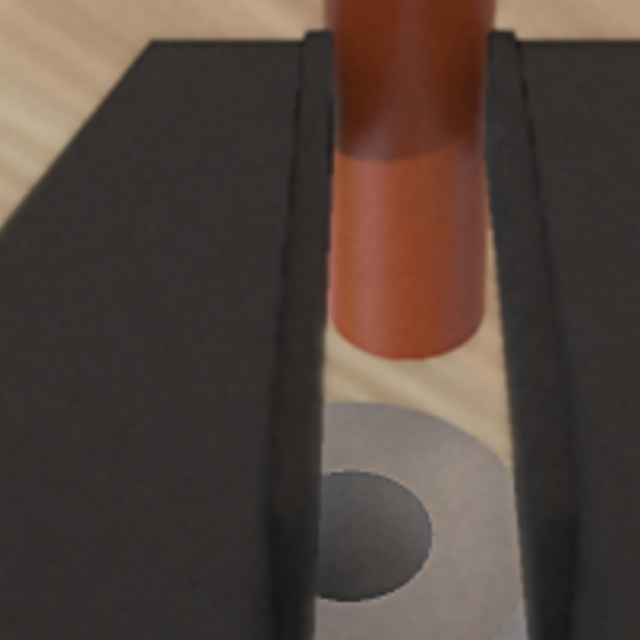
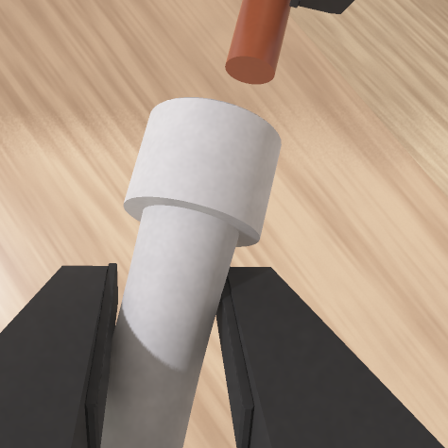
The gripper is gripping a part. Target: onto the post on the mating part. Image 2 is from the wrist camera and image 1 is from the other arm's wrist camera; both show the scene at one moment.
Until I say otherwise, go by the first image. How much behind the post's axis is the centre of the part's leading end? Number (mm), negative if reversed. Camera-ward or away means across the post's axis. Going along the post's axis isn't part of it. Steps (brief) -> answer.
The first image: leading end at [349, 533], post at [406, 304]
The second image: leading end at [214, 131], post at [249, 70]
Let g be the gap along the axis, d the offset away from the first image's camera, and s the offset to the right in the first image
s ≈ -2.9 mm
In the first image it looks 11.3 mm out along the axis: 0.74 g - 0.67 d - 0.01 s = 11.3
In the second image it looks 9.2 mm out along the axis: 0.86 g + 0.51 d + 0.02 s = 9.2
Solving: g = 12.5 mm, d = -3.0 mm
Answer: -3.0
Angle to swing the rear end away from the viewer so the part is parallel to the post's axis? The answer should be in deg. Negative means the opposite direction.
1
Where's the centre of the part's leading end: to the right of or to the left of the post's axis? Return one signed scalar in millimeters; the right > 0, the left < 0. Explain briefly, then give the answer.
Leading end at [349, 533], post at [406, 304]
Gap along the axis ≈ 12.5 mm
Pushed straight on, it lands at [347, 346]
Its miss has a component of 59.3 px to the left
Scale that way ≈ 20.8 px/mm
Offset = 59.3 / 20.8 = 2.9 mm
Answer: -2.9
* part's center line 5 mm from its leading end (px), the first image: [350, 602]
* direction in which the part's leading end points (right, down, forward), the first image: [0.00, -0.88, -0.47]
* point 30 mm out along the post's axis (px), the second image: [203, 254]
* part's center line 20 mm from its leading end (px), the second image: [180, 263]
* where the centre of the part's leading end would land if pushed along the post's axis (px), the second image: [234, 56]
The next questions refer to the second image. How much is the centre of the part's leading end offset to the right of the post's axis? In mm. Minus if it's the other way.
-2.8
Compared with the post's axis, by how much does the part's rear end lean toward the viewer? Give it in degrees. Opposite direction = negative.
1
